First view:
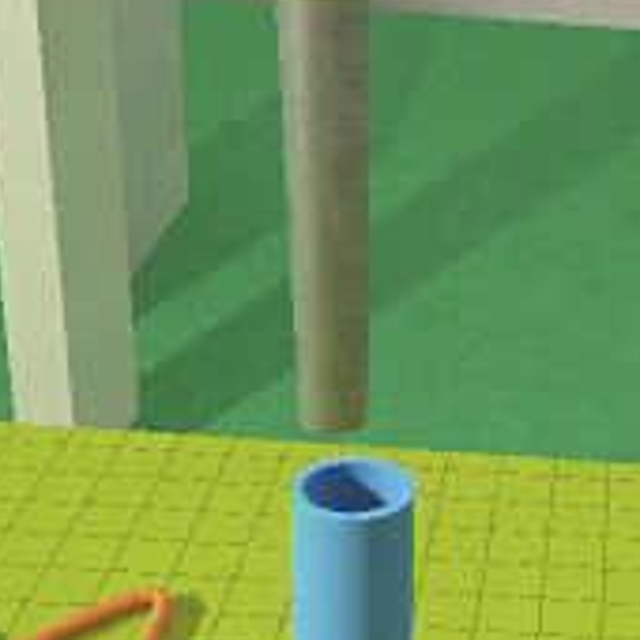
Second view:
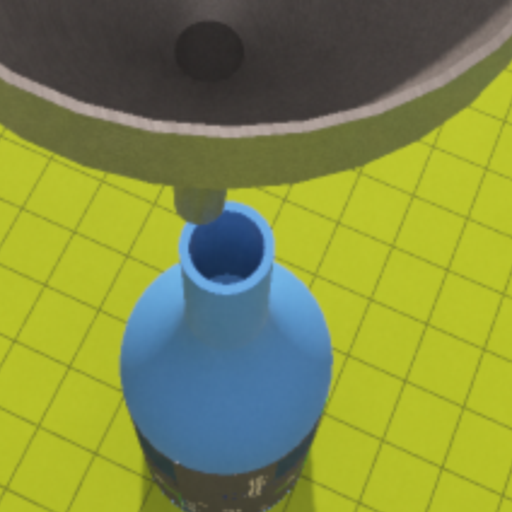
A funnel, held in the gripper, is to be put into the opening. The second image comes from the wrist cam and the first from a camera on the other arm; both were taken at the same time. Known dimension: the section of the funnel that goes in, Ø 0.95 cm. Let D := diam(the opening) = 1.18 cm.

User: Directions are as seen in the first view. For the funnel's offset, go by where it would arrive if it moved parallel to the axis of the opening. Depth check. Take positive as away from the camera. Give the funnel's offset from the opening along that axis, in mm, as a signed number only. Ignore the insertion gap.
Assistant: -5

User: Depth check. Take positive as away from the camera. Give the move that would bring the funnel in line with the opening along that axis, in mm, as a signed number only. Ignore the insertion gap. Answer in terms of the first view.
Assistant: +5

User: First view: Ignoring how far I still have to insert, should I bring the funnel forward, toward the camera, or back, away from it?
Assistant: I should bring it back.

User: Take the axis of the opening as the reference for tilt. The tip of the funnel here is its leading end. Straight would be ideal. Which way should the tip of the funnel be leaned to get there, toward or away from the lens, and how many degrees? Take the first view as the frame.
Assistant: Away from the lens, 2.2°

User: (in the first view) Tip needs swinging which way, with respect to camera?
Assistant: Away from the camera.

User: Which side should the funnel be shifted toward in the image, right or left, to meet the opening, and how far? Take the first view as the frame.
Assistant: Right, 2 mm
